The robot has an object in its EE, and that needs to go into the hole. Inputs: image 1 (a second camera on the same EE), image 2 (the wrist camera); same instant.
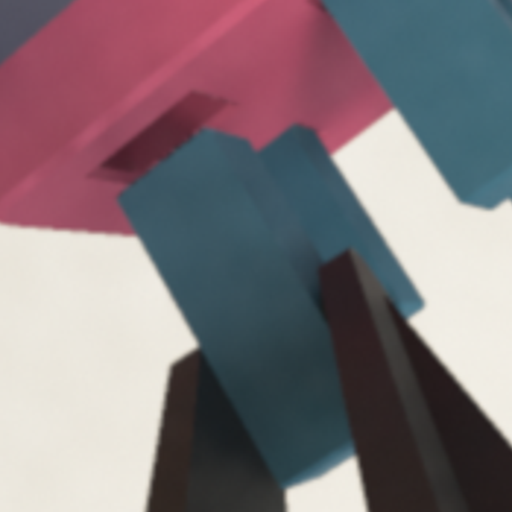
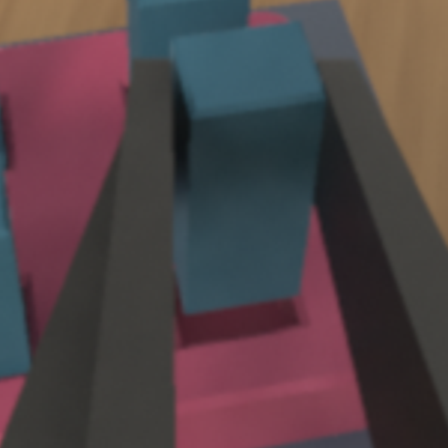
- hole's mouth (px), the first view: x=166, y=140
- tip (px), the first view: x=180, y=164
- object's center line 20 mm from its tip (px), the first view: x=257, y=294
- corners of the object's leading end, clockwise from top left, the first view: x=119, y=192, x=203, y=127, x=239, y=136, x=159, y=198
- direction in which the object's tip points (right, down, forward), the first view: [-0.49, -0.81, 0.32]
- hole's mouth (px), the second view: x=231, y=289
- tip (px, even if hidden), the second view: x=232, y=268
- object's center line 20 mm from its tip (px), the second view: x=239, y=180
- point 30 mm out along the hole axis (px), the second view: x=239, y=156
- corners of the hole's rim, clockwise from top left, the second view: x=163, y=258, x=277, y=239, x=301, y=320, x=181, y=341
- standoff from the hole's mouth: 3.4 mm
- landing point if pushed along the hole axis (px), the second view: x=231, y=281
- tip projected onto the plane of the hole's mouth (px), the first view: x=168, y=143

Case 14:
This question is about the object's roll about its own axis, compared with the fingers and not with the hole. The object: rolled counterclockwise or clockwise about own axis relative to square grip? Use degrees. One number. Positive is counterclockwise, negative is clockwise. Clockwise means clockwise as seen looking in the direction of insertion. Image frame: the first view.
10.7

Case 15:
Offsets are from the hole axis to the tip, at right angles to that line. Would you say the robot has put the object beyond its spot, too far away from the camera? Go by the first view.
Yes

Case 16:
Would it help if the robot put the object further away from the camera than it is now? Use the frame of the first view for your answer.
No

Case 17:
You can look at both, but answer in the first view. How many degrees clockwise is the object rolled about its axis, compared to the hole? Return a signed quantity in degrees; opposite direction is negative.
0.0

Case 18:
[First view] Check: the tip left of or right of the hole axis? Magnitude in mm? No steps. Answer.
0.1 mm right

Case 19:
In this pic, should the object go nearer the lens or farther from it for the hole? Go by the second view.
Nearer

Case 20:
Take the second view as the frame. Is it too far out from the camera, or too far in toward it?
Too far out from the camera, 1.1 mm.
